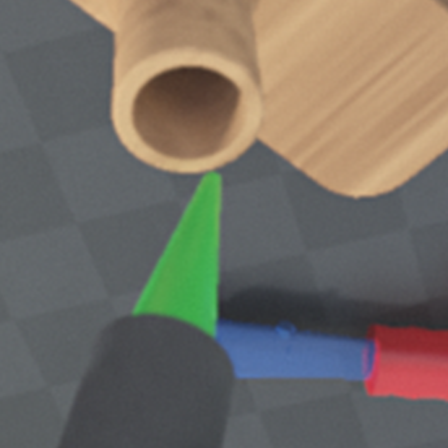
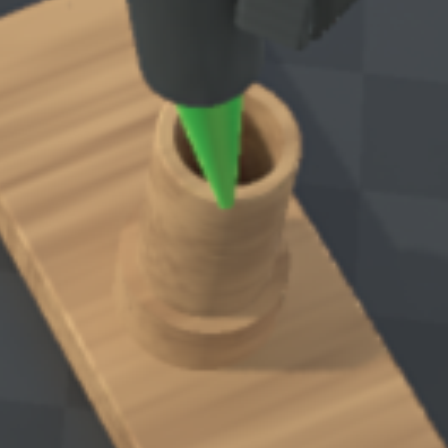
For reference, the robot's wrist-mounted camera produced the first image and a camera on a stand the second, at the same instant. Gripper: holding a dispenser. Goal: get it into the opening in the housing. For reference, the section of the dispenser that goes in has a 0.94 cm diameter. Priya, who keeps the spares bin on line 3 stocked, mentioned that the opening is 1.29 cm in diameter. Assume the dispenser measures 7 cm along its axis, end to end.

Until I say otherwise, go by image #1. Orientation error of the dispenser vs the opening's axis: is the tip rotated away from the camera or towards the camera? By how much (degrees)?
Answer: Away, 1°
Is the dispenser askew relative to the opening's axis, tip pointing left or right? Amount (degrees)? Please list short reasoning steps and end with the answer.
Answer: Tip at x=212, y=179
30 mm back along its center line: x=160, y=376
If it were straight, that would be at x=227, y=382
The difference has a component of 66.6 px left
At about 10.83 px/mm, that's 66.6 / 10.83 = 6.1 mm
Its back end leans asin(6.1 / 30) = 12° that way, so its tip points right
Answer: Right, 12°
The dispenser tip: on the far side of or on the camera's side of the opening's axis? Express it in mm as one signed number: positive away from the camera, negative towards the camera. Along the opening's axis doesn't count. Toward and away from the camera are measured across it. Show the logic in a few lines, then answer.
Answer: Image #1: tip at x=212, y=179, opening at x=189, y=113
Image #2: tip at x=226, y=202, opening at x=228, y=138
Let g be the gap along the axis, d the offset away from image #1's camera, and s the offset to the right in image #1
s ≈ 2.1 mm
In image #1 it looks 7.5 mm out along the axis: 0.58 g + 0.82 d - 0.01 s = 7.5
In image #2 it looks -7.2 mm out along the axis: 0.5 g - 0.86 d - 0.09 s = -7.2
Solving: g = 0.8 mm, d = 8.6 mm
Answer: 8.6
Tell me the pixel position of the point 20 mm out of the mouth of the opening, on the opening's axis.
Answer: x=195, y=233
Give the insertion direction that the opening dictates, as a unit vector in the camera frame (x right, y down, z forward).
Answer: [0.00, -0.51, 0.86]
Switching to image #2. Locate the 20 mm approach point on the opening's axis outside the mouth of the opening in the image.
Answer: x=246, y=49
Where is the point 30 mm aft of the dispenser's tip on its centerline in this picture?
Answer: x=200, y=50
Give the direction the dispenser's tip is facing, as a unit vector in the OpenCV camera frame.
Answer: [0.18, 0.69, 0.70]
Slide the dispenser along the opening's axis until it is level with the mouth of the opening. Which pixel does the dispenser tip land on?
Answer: x=225, y=206
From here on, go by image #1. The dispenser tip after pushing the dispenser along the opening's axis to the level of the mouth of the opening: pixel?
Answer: x=212, y=174
